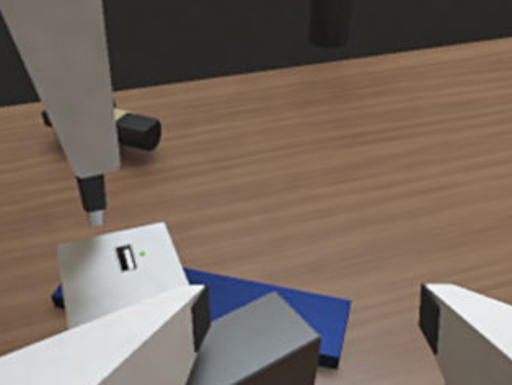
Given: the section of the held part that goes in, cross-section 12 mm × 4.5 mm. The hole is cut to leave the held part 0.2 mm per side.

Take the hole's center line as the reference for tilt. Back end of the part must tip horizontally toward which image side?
Left
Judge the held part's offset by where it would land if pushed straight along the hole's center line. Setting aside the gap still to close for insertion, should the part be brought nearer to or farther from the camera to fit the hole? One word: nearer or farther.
nearer
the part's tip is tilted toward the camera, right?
no
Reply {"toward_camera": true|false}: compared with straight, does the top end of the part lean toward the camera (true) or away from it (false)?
{"toward_camera": true}
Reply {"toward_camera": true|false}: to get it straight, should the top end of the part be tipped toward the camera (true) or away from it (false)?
{"toward_camera": false}
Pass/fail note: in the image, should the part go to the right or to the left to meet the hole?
To the right
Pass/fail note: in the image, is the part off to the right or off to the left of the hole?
Off to the left
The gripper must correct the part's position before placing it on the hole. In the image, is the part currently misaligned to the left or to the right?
To the left
